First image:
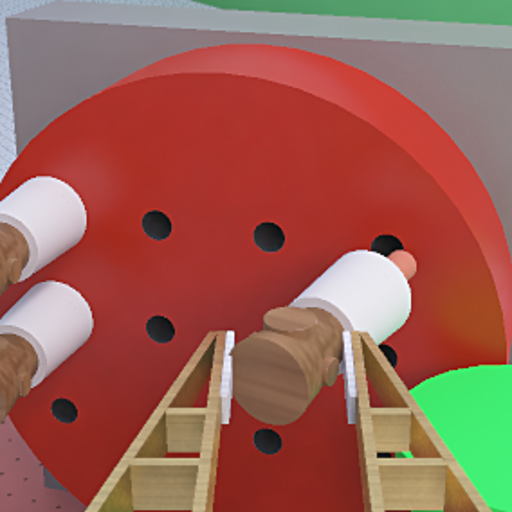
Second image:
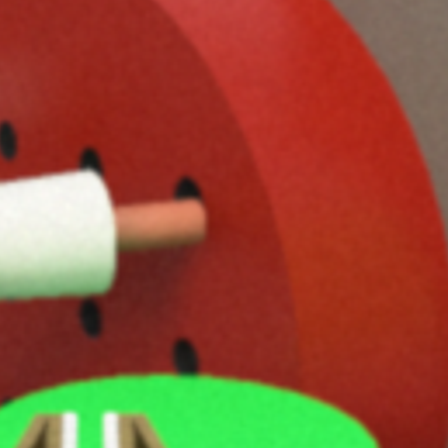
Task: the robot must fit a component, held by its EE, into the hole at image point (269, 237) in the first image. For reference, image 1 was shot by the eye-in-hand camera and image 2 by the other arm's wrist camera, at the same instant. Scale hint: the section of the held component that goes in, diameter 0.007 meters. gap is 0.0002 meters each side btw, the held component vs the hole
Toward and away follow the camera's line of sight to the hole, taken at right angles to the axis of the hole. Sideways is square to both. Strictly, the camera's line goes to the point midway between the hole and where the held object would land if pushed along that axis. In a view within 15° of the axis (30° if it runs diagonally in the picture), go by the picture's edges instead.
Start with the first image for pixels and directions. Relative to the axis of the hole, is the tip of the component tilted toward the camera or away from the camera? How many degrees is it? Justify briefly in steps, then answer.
If it were straight, the component would be seen about 24° from end-on
It's seen about 32° from end-on
Its tail end leans 32 - 24 = 8° away from the camera, so its tip points toward the camera
So: Toward, 8 deg
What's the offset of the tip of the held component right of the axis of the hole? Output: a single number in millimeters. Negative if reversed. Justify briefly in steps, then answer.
Tip at (402, 264), hole at (269, 237)
Gap along the axis ≈ 1.0 mm
Pushed straight in, it lands at (403, 262)
Its miss has a component of 129.6 px right
Scale that way ≈ 4.39 px/mm
Offset = 129.6 / 4.39 = 29.5 mm
So: 29.5
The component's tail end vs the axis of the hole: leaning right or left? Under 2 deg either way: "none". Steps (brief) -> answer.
Tip at (402, 264)
50 mm back along its center line: (293, 358)
If it were straight, that would be at (362, 368)
The difference has a component of 63.6 px left
At about 5.46 px/mm, that's 63.6 / 5.46 = 11.6 mm
Its tail end leans asin(11.6 / 50) = 13° that way, so its tip points right
So: Left
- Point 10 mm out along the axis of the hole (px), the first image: (257, 253)
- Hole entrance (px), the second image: (91, 168)
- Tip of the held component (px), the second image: (197, 221)
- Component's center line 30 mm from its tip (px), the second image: (16, 240)
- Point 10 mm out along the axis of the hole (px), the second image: (42, 175)
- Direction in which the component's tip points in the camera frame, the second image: [0.94, -0.10, 0.31]
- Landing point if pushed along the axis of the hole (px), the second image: (202, 220)
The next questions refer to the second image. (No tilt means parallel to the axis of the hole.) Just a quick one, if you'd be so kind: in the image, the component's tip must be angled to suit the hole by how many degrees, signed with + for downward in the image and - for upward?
-4°
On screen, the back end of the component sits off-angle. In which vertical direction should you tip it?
Down
